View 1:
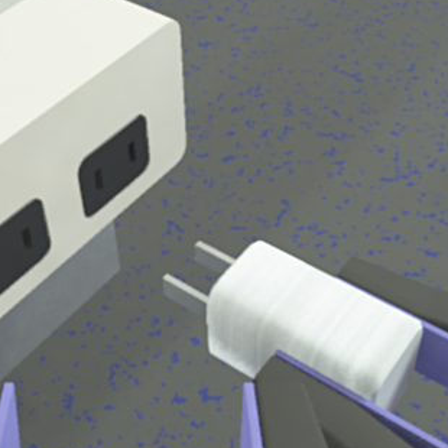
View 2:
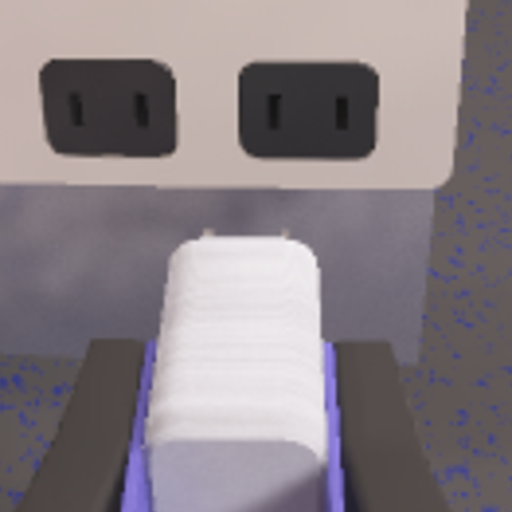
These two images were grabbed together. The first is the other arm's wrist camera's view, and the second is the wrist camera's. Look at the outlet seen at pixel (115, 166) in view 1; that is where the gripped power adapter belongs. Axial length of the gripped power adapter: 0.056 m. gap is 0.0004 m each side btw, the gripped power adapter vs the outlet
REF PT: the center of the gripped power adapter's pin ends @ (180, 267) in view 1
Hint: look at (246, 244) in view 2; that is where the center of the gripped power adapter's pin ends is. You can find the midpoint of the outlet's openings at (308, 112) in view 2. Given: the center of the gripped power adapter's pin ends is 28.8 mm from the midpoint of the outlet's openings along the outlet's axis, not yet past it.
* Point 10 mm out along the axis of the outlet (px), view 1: (145, 182)
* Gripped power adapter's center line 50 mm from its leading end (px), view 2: (237, 466)
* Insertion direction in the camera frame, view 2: [0.02, -0.44, 0.90]
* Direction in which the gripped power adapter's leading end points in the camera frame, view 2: [0.00, -0.44, 0.90]
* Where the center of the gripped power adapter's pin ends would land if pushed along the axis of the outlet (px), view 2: (254, 157)
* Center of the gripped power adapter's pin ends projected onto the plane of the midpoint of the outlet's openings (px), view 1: (92, 216)
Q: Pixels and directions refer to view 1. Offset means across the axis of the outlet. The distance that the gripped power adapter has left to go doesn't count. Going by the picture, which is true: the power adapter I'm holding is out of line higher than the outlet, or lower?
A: lower
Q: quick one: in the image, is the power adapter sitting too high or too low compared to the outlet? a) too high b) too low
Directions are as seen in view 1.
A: b
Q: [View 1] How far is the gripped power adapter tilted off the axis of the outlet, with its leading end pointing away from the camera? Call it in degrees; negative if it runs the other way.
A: -1
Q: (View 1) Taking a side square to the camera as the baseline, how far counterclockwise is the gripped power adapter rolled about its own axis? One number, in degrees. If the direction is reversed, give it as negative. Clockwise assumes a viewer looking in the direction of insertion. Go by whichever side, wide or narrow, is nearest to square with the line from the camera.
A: -34
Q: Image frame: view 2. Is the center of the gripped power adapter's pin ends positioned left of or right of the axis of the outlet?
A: Left
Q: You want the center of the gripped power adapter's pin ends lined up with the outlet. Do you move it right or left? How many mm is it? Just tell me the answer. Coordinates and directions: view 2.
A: Right, 9.8 mm
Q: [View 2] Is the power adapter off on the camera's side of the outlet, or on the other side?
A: the other side
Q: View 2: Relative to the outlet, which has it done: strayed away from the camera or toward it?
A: away
